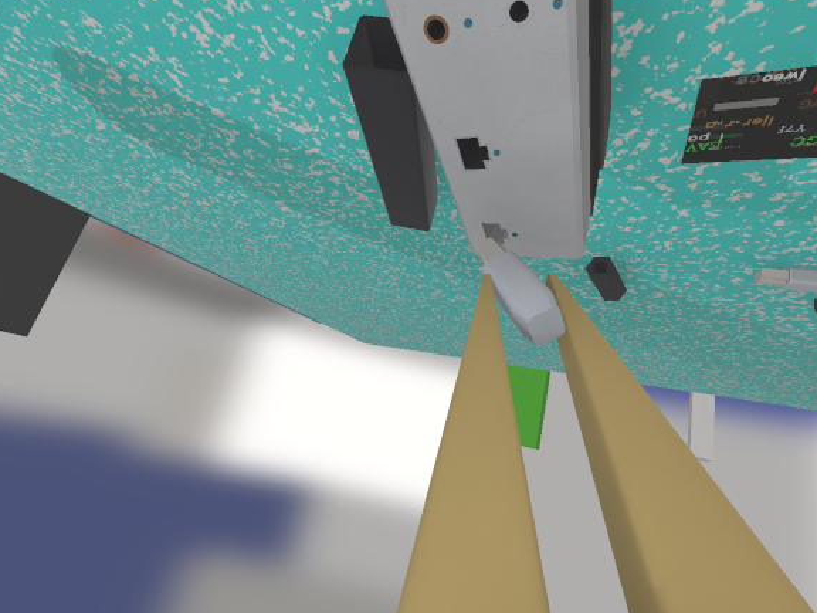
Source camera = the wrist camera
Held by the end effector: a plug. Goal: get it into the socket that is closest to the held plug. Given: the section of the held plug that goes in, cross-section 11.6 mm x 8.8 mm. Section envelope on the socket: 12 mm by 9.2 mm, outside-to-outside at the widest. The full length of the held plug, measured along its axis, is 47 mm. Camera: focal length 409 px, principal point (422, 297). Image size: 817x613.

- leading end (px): (487, 253)
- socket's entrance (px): (493, 233)
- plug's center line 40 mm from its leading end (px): (535, 313)
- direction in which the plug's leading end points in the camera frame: [-0.23, -0.53, 0.81]
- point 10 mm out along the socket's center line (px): (487, 253)
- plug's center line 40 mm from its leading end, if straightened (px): (458, 347)
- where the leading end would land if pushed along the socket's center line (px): (493, 231)

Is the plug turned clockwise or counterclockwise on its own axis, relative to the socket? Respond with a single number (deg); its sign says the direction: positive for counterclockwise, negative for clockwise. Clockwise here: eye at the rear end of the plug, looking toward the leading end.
5

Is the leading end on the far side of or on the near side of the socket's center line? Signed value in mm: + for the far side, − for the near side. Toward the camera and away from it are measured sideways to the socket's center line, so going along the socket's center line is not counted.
-1.5

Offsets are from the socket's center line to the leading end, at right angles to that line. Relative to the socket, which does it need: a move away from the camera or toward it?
away

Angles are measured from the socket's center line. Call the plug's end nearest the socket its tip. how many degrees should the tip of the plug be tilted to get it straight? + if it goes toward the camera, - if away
+32°

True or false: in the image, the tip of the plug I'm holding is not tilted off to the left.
False

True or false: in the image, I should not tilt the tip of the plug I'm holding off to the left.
True
